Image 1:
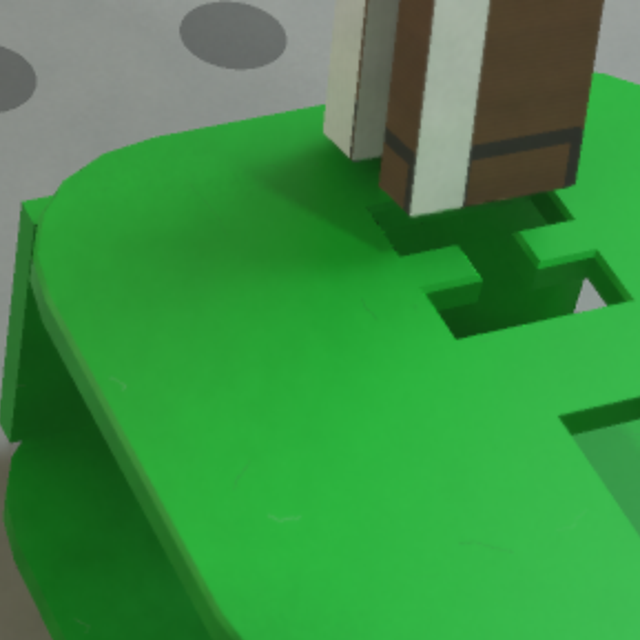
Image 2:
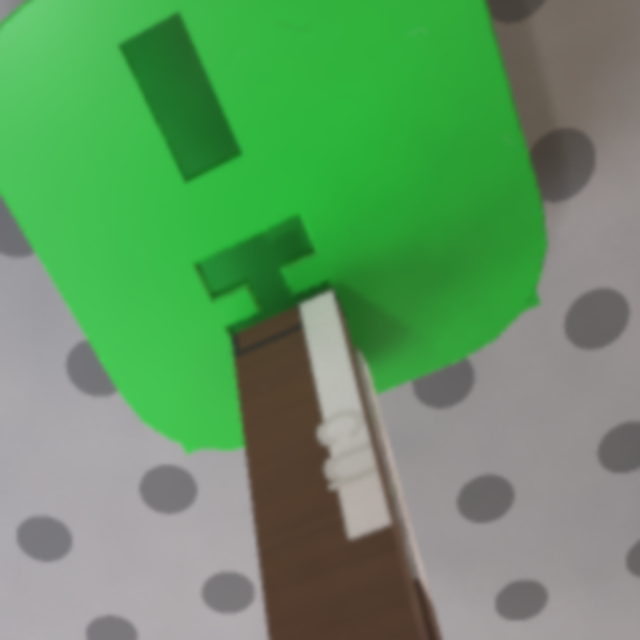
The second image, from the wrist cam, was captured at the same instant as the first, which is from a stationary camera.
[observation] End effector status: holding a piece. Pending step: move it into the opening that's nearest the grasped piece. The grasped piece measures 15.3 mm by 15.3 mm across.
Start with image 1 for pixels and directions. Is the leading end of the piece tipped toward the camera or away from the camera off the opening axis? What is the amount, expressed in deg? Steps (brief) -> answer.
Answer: Leading end at (446, 162)
10 mm back along its center line: (460, 52)
If it were straight, that would be at (470, 68)
The difference has a component of 15.1 px away from the camera
At about 7.65 px/mm, that's 15.1 / 7.65 = 2.0 mm
Its rear end leans asin(2.0 / 10) = 12° that way, so its leading end points toward the camera
=> Toward, 12°
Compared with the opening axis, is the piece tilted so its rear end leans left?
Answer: Yes
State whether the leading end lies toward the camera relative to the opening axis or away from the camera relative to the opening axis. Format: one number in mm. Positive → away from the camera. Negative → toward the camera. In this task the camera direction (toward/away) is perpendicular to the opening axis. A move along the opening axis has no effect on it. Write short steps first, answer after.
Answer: Image 1: leading end at (446, 162), opening at (498, 253)
Image 2: leading end at (301, 352), opening at (270, 291)
Let g be the gap along the axis, d the offset away from image 1's camera, and s the offset to the right in image 1
s ≈ -6.0 mm
In image 1 it looks 6.1 mm out along the axis: 0.76 g + 0.65 d + 0.01 s = 6.1
In image 2 it looks 8.8 mm out along the axis: 0.35 g + 0.89 d - 0.28 s = 8.8
Solving: g = 1.9 mm, d = 7.3 mm
=> 7.3
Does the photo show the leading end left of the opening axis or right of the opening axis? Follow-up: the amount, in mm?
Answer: Left, 6.0 mm
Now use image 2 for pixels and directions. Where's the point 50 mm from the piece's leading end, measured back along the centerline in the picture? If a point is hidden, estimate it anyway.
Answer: (356, 626)
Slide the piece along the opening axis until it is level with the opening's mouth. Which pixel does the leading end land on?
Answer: (300, 346)
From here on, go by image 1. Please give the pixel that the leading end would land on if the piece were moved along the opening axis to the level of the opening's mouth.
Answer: (442, 181)
